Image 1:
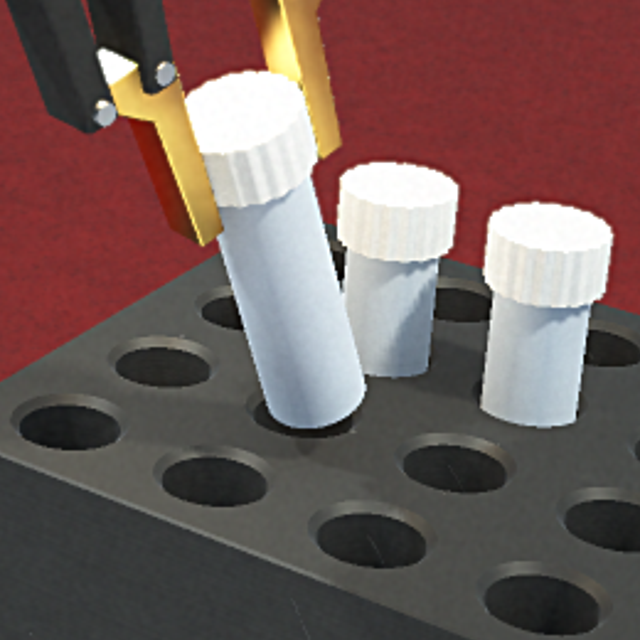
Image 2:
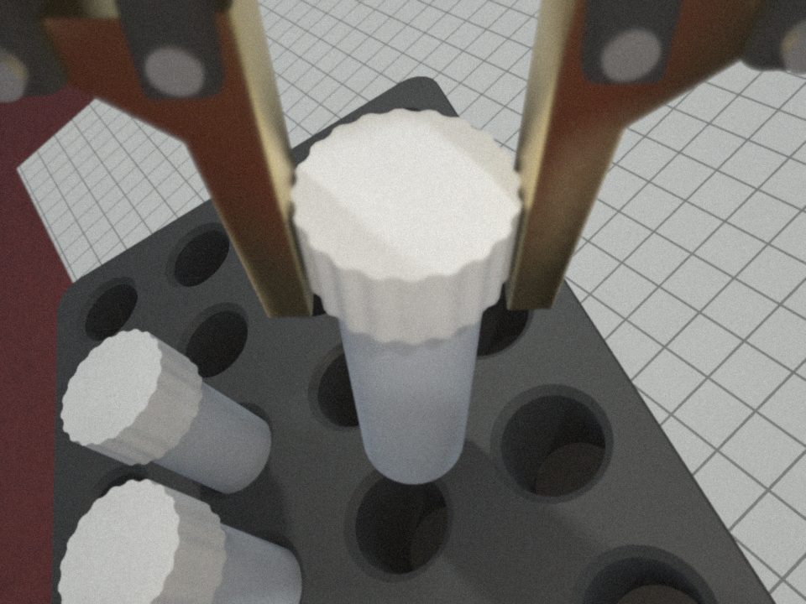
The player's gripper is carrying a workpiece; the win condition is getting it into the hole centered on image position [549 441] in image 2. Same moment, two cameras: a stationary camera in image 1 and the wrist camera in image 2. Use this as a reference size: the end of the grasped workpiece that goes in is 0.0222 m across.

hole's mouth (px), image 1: x=214, y=475
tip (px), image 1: x=317, y=396
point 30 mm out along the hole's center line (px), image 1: x=223, y=351
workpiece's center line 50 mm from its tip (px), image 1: x=268, y=223
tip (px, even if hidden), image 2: x=413, y=435
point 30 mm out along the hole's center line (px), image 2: x=512, y=387
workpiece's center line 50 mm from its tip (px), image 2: x=409, y=316
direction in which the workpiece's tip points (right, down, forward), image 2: [0.03, 0.55, 0.84]
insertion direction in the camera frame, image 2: [0.40, 0.49, 0.77]
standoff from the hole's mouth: 12 mm
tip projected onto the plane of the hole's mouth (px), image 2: x=433, y=453
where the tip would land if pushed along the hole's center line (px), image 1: x=312, y=445
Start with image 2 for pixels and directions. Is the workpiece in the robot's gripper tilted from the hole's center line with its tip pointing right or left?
left
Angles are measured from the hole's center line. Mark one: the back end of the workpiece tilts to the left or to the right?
right
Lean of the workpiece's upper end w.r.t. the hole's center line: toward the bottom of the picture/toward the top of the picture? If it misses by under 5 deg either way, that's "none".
none
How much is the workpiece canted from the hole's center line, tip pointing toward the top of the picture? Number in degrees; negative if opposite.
-1
